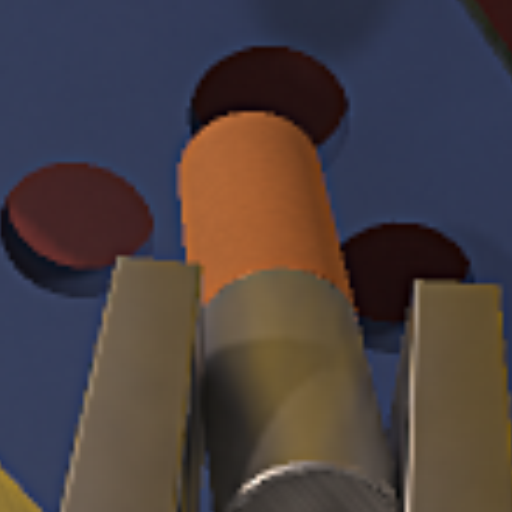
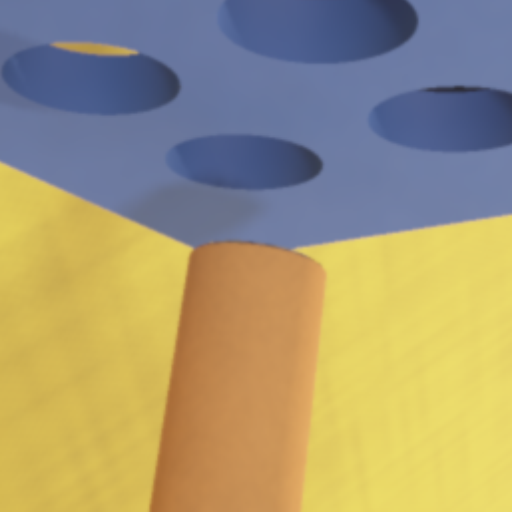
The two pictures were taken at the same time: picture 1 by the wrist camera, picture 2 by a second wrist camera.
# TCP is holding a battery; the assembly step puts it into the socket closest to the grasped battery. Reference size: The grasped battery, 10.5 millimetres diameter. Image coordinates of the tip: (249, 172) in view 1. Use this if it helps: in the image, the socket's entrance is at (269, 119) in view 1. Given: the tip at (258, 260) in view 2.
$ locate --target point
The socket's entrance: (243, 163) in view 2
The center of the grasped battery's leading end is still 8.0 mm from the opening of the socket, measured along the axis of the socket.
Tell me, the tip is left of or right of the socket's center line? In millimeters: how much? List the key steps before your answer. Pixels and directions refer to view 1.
Tip at (249, 172), socket at (269, 119)
Gap along the axis ≈ 8.0 mm
Pushed straight in, it lands at (251, 125)
Its miss has a component of 18.4 px left
Scale that way ≈ 12.92 px/mm
Offset = 18.4 / 12.92 = 1.4 mm
Answer: Left, 1.4 mm
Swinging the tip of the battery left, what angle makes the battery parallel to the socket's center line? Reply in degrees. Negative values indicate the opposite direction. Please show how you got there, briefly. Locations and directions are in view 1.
Tip at (249, 172)
30 mm back along its center line: (288, 399)
If it were straight, that would be at (242, 400)
The difference has a component of 46.1 px right
At about 16.6 px/mm, that's 46.1 / 16.6 = 2.8 mm
Its tail end leans asin(2.8 / 30) = 5° that way, so its tip points left
Answer: -5
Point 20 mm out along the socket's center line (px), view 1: (267, 246)
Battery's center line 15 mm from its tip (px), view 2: (230, 466)
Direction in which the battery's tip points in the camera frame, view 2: [0.15, -0.87, 0.46]
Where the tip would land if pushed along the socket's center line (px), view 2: (262, 161)
